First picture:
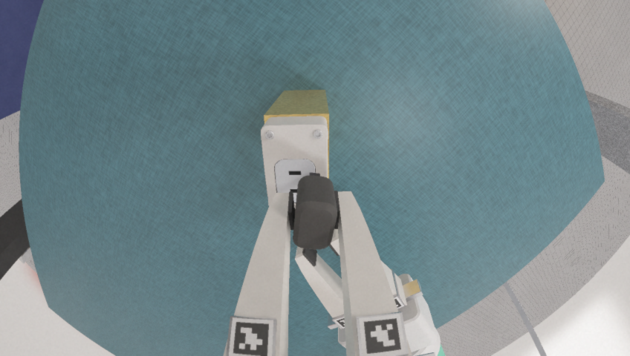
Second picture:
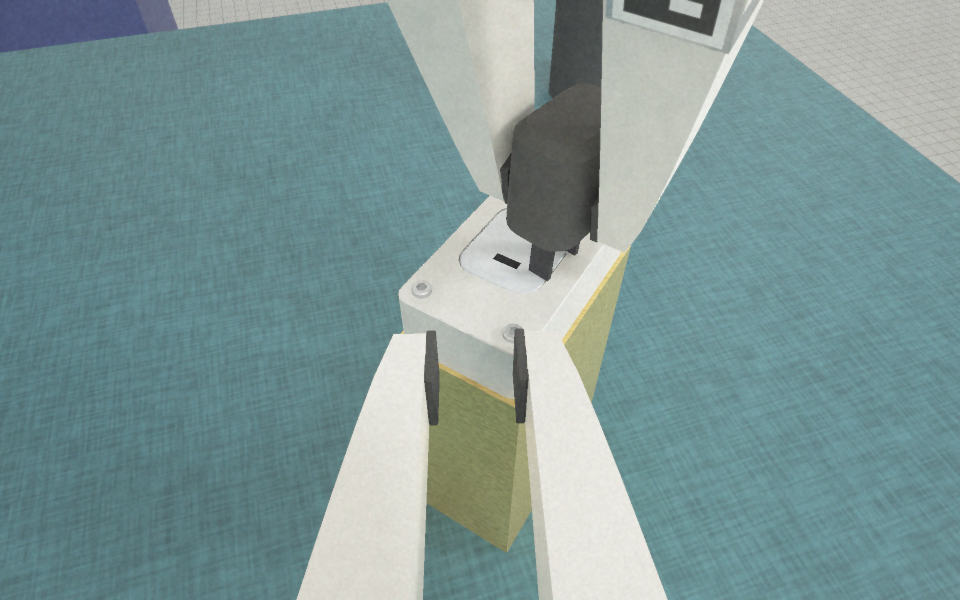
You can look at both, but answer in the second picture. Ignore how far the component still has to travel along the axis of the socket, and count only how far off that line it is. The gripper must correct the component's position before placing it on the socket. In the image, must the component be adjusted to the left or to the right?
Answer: To the left
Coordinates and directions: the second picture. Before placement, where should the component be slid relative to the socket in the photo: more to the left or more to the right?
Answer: It should be slid more to the left.
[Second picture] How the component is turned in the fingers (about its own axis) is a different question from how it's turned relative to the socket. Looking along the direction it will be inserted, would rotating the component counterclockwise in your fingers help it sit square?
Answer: Yes
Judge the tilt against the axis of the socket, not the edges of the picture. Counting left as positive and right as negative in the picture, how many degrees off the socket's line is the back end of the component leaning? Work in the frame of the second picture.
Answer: -2°
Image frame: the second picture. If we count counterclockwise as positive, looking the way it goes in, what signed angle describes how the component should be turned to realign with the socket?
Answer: 8°
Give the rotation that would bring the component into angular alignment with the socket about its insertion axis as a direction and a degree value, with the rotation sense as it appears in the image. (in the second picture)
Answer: anticlockwise 8 deg
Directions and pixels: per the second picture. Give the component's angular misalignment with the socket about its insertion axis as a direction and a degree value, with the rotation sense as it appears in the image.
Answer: clockwise 8 deg
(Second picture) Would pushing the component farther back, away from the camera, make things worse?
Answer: No
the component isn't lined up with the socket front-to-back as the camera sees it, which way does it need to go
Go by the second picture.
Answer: back, away from the camera
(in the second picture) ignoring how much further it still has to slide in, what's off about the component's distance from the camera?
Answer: it's too close
